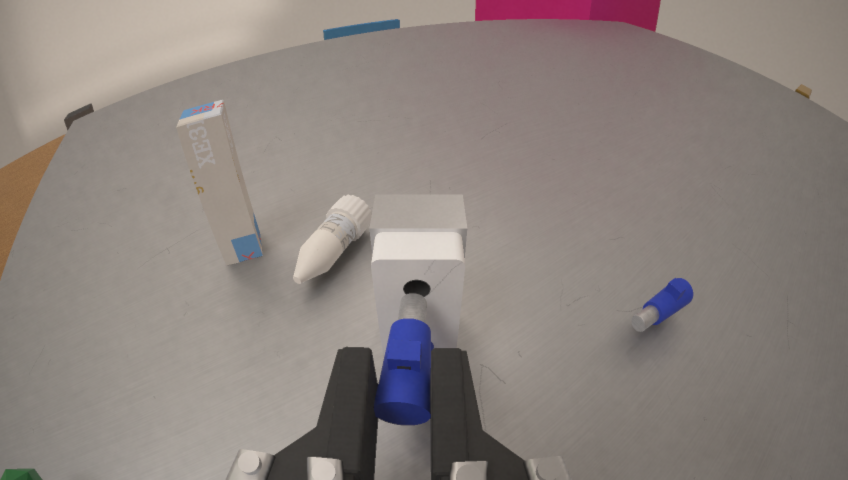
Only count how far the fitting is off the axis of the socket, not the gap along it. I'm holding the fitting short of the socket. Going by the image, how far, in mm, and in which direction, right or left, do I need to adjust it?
0.8 mm, right
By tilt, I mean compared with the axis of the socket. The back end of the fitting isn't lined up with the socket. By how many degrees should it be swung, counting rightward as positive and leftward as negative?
+4°
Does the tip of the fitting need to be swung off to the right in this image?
No.
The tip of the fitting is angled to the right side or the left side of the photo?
It is angled to the right side.
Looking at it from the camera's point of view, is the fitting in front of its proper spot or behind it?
behind
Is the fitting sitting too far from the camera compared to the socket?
Yes
